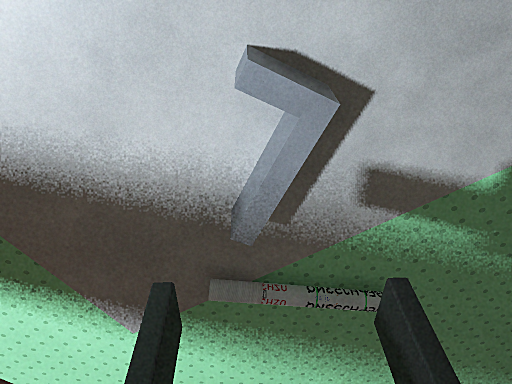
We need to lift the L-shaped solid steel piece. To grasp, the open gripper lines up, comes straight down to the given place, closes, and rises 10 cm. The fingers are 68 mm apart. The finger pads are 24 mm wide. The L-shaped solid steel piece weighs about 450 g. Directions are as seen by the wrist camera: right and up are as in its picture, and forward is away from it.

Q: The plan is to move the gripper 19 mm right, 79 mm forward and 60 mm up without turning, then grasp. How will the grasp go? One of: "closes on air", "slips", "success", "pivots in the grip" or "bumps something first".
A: success
